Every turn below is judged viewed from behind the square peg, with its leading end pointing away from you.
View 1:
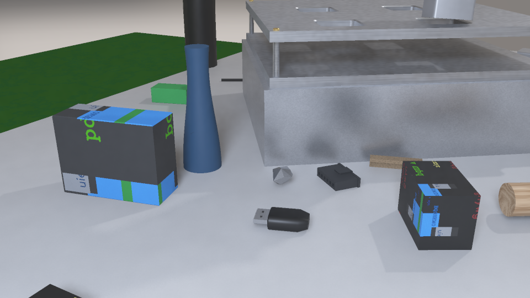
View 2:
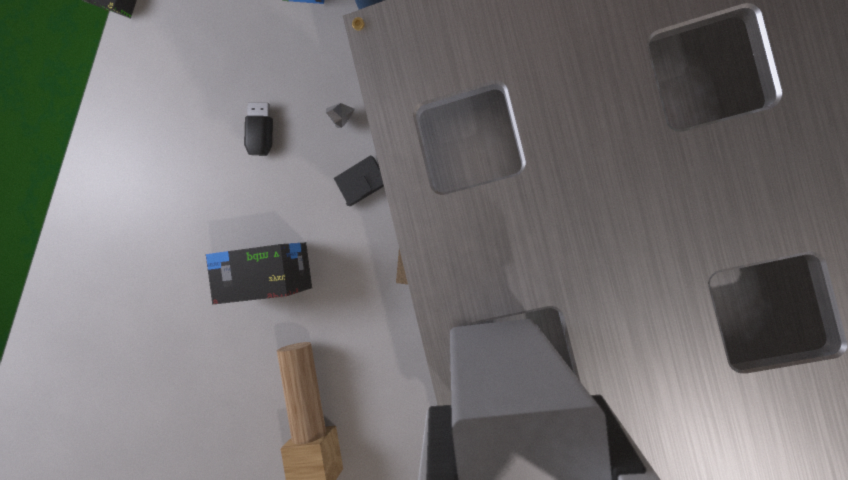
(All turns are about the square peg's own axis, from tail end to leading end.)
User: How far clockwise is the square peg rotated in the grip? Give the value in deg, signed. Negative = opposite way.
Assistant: -1.8
